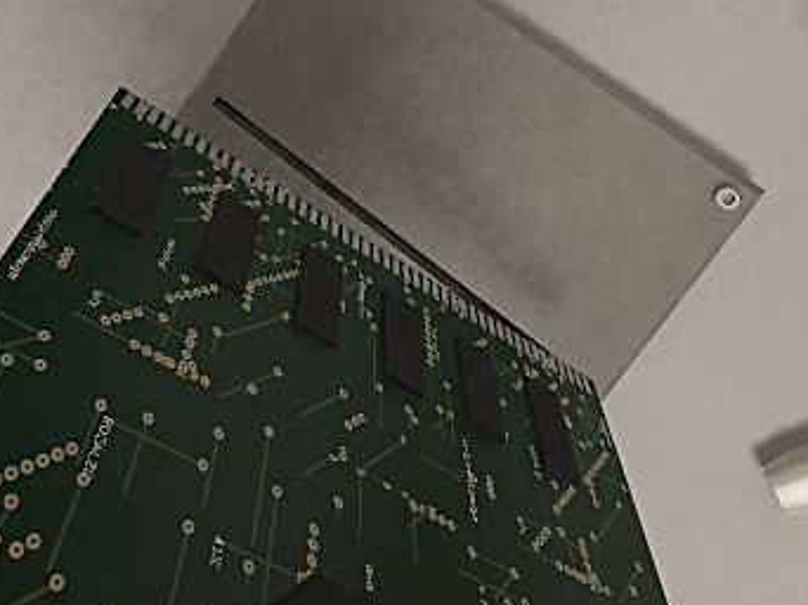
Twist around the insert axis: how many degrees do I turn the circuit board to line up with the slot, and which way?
5°, counterclockwise
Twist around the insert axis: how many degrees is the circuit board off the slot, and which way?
5°, clockwise
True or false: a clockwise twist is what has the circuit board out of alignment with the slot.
True
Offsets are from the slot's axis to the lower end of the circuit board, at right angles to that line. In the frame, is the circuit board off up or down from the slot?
up
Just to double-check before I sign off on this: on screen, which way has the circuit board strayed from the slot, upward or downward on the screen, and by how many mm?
Upward, 4.9 mm
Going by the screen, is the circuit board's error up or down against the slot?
The error is up on the screen.
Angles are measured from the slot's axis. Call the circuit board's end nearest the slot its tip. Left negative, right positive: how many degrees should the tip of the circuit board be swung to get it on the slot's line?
9°
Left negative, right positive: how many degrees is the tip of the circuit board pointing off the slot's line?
-9°
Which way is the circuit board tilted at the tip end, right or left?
Left
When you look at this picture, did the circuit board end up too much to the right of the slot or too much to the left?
right
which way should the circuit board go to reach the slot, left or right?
left
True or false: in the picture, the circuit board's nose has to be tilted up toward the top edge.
False
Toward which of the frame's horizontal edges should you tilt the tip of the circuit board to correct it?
Toward the bottom edge
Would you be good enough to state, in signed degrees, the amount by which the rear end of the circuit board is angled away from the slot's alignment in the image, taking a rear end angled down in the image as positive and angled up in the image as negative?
+27°
